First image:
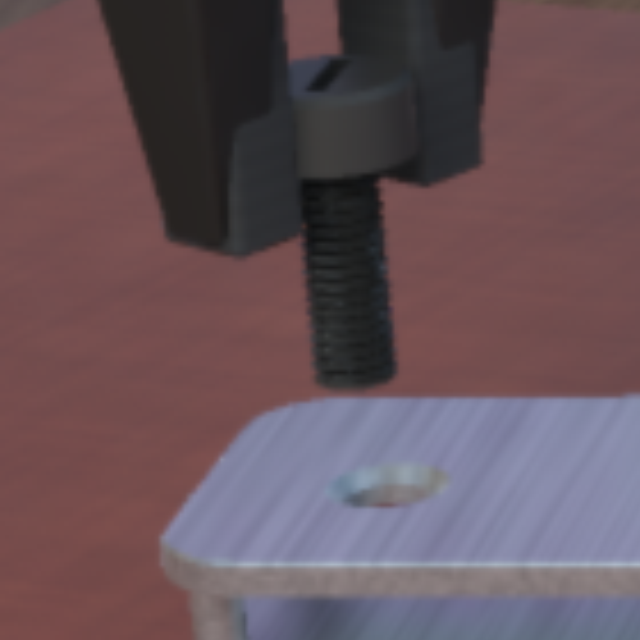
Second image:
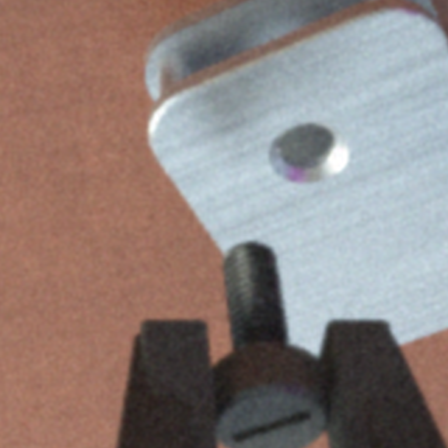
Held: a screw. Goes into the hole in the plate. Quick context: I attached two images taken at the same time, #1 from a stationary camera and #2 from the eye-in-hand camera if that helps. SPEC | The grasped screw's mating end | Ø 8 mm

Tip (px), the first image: [356, 377]
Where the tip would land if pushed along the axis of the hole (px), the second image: [239, 187]
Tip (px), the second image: [249, 259]
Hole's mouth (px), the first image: [388, 485]
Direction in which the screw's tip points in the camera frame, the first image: [0.05, 0.95, 0.32]
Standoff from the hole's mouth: 15.0 mm

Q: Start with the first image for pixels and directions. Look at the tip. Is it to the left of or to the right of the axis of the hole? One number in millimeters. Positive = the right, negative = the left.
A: -2.0

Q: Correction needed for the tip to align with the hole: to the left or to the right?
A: Right
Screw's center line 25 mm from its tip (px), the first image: [331, 117]
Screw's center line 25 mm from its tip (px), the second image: [268, 401]
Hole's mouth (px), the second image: [308, 153]
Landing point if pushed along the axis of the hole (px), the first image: [370, 530]
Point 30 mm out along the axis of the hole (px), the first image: [360, 183]

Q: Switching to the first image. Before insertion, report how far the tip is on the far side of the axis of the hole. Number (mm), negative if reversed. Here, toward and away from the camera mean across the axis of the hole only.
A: -11.7

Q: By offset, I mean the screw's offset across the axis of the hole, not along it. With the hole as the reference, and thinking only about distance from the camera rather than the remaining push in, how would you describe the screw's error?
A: Closer to the camera than the target

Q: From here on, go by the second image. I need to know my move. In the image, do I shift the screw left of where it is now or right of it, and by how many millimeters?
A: Right of it, 11.1 mm

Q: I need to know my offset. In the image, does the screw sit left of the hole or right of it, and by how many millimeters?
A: Left of it, 11.1 mm
